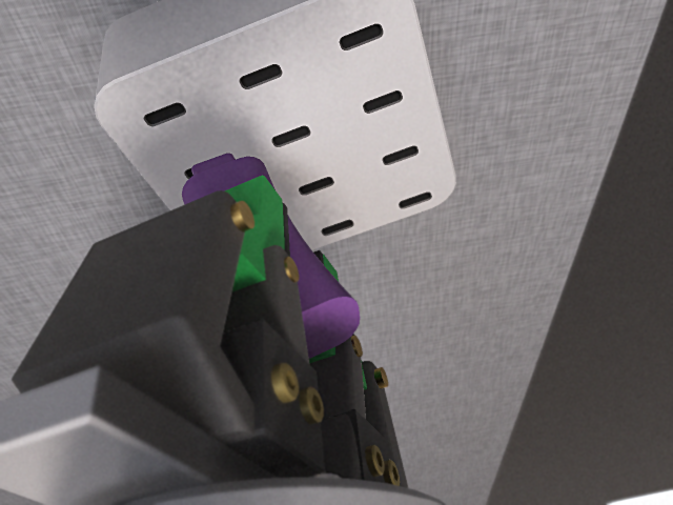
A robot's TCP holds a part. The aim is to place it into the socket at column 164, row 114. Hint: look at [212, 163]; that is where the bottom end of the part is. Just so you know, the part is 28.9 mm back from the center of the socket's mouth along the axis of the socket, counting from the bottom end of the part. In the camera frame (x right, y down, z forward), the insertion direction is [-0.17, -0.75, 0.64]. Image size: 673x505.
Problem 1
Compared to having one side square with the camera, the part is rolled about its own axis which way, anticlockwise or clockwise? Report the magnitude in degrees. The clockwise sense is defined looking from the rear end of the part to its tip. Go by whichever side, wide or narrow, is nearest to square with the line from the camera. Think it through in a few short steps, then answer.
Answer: Across its tip, its midline runs from [192, 171] to [232, 156]
Square to the camera, that would run from [193, 173] to [230, 153]
So it's rolled about 10° clockwise
So: clockwise, 10°
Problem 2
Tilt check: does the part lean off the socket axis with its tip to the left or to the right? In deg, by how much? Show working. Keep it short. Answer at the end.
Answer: Tip at [212, 163]
50 mm back along its center line: [288, 298]
If it were straight, that would be at [221, 330]
The difference has a component of 66.0 px to the right
At about 5.1 px/mm, that's 66.0 / 5.1 = 12.9 mm
Its rear end leans asin(12.9 / 50) = 15° that way, so its tip points to the left
So: left, 15°
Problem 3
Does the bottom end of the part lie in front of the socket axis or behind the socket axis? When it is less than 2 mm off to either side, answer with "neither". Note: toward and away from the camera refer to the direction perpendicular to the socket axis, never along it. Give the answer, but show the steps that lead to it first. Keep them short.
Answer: Tip at [212, 163], socket at [164, 114]
Gap along the axis ≈ 28.9 mm
Pushed straight in, it lands at [208, 95]
Its miss has a component of 20.9 px toward the viewer
Scale that way ≈ 2.98 px/mm
Offset = 20.9 / 2.98 = 7.0 mm
So: in front
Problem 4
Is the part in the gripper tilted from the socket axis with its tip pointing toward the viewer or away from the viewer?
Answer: away
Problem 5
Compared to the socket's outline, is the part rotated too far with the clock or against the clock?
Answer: with
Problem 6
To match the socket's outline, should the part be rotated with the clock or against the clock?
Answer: against
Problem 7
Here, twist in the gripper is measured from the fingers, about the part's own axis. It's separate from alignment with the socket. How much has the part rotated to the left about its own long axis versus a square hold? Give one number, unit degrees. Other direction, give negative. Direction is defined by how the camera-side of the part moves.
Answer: -19
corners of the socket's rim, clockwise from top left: [143, 116], [179, 102], [186, 112], [150, 126]
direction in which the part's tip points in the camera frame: [-0.44, -0.63, 0.65]
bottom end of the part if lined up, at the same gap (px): [163, 184]
